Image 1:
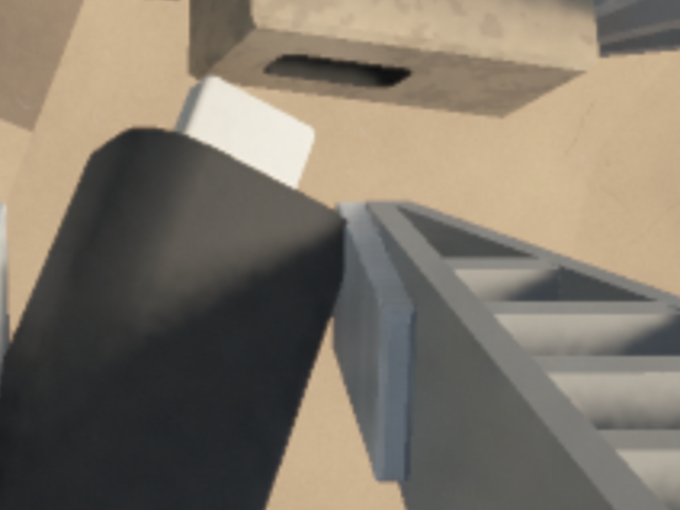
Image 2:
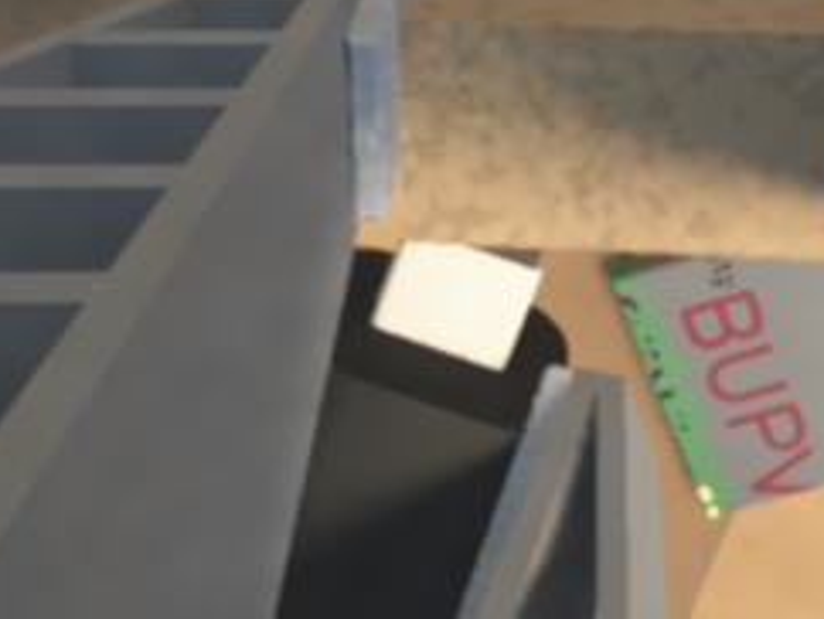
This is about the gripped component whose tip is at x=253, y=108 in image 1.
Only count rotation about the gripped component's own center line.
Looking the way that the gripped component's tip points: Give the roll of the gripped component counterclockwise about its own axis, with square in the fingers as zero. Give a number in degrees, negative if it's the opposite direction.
-22

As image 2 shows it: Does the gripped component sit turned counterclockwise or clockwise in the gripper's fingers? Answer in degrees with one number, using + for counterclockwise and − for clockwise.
22

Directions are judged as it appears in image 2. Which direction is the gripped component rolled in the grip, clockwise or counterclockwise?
Counterclockwise

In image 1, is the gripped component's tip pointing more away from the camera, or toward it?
Away

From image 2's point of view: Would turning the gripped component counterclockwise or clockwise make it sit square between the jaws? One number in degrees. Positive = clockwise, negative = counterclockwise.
22
